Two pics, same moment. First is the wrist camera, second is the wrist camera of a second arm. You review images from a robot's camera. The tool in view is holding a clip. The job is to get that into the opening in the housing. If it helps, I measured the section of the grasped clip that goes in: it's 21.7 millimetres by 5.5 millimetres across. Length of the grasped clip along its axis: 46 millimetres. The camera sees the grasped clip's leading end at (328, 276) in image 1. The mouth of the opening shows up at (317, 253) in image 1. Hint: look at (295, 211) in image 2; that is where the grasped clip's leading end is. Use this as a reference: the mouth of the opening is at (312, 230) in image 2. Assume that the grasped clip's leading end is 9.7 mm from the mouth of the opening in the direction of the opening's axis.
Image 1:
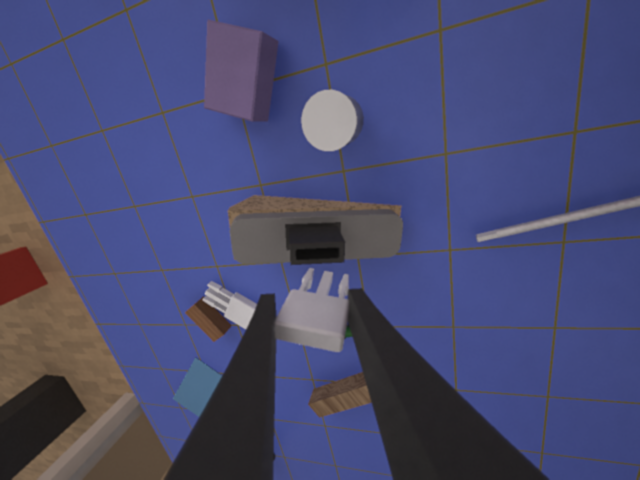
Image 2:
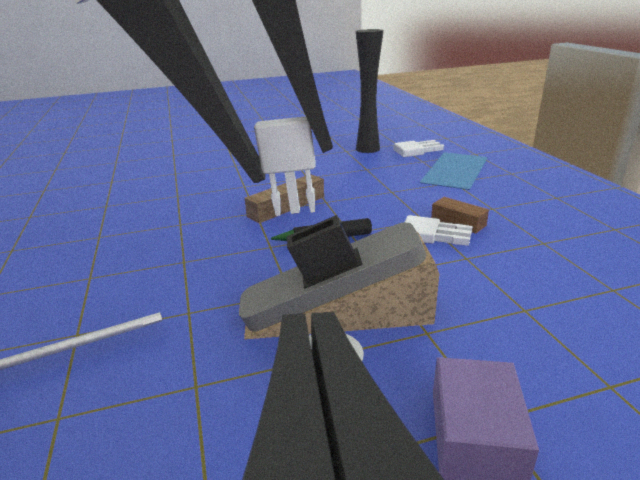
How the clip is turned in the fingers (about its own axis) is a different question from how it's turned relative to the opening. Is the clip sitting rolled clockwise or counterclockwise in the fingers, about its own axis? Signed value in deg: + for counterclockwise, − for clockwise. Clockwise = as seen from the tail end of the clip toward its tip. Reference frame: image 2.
-5
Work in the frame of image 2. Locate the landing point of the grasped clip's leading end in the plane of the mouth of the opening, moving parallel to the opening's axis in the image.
(303, 227)
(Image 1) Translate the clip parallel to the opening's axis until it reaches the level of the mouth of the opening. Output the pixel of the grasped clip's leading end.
(325, 266)
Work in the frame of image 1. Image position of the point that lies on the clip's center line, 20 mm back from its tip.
(320, 297)
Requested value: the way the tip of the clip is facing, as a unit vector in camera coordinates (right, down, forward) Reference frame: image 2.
[0.11, 0.86, 0.50]
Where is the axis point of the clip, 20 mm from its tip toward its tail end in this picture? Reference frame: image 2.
(289, 174)
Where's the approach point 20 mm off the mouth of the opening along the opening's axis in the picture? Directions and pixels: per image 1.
(322, 272)
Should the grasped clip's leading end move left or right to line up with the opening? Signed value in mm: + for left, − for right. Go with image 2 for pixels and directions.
-3
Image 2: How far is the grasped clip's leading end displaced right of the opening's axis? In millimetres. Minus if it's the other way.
-3
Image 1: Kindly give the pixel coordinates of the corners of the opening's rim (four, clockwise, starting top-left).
(295, 249), (339, 247), (339, 258), (295, 260)
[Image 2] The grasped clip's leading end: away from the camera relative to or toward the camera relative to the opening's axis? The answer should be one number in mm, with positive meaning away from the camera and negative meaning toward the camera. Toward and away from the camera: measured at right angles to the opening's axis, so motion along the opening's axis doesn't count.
8
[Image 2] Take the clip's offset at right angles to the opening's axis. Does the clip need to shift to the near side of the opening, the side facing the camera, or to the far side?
near
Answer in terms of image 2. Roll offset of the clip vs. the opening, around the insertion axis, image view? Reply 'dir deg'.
cw 5
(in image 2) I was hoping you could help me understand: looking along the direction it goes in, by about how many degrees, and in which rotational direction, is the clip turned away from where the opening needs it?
5° clockwise
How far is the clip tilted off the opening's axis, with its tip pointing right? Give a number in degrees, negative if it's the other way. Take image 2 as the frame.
-17
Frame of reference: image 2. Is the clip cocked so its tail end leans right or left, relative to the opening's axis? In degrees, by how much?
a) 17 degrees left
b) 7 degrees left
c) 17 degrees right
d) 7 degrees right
c
